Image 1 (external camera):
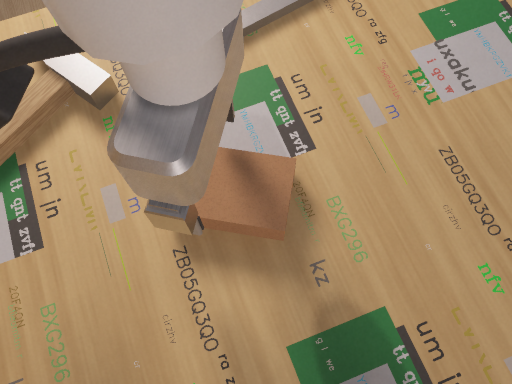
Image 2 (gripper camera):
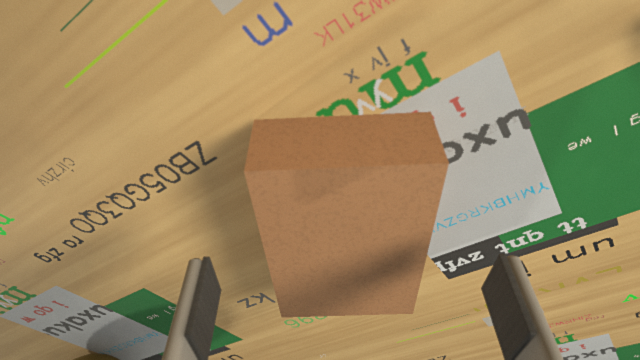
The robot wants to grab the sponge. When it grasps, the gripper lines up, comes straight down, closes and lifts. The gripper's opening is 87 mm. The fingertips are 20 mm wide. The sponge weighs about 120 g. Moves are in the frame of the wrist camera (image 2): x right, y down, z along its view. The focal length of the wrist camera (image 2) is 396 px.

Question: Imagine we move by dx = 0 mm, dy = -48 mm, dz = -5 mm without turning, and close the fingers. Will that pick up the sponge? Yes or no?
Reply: No
